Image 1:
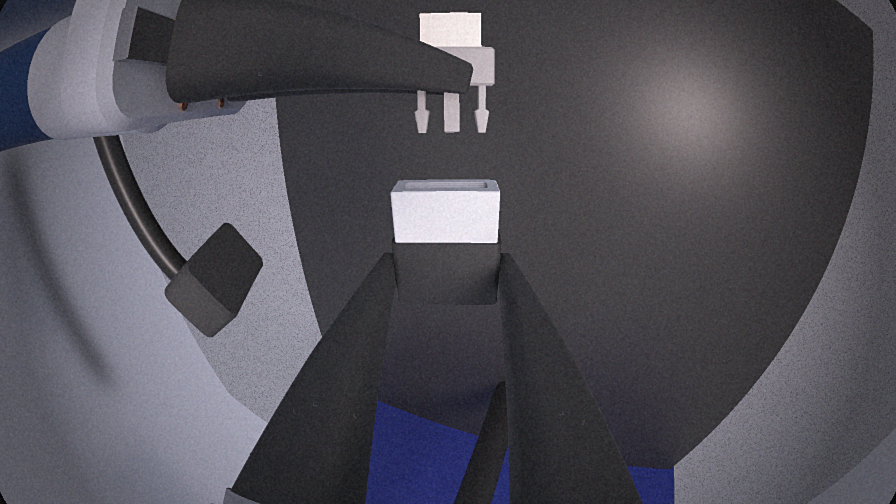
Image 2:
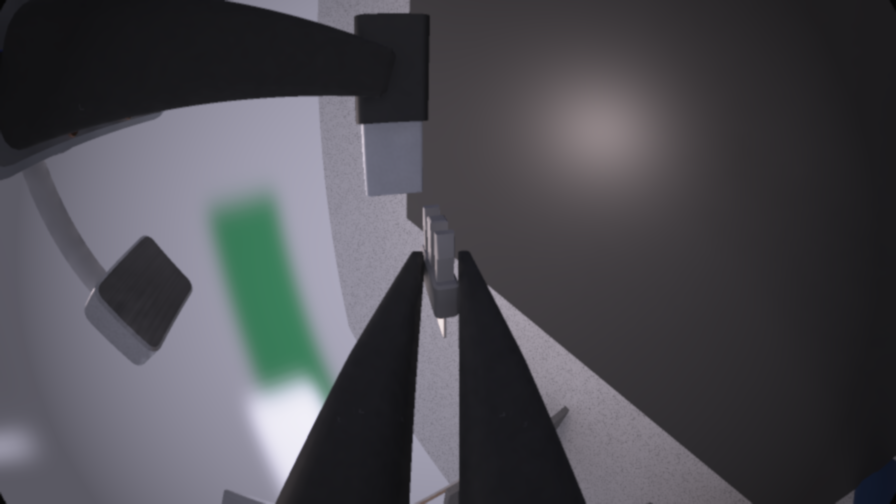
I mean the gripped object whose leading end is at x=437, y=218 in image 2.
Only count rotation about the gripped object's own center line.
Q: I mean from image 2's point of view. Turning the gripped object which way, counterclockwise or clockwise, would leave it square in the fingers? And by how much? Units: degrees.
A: 15° clockwise
